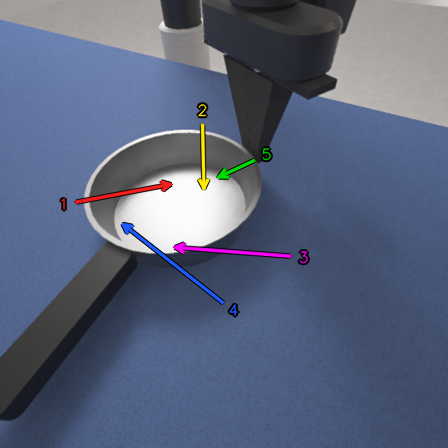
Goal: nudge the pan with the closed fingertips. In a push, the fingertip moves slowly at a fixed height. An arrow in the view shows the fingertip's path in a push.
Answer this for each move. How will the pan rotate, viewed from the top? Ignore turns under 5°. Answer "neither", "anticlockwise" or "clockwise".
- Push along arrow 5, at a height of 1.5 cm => neither
